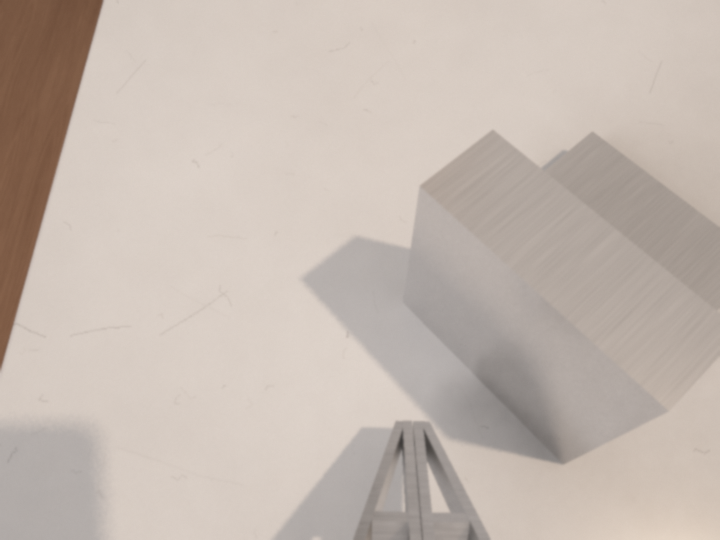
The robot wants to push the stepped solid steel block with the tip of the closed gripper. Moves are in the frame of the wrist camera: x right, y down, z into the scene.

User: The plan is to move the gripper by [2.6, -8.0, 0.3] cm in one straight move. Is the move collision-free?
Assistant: No

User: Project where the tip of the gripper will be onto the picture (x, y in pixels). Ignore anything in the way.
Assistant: [525, 80]
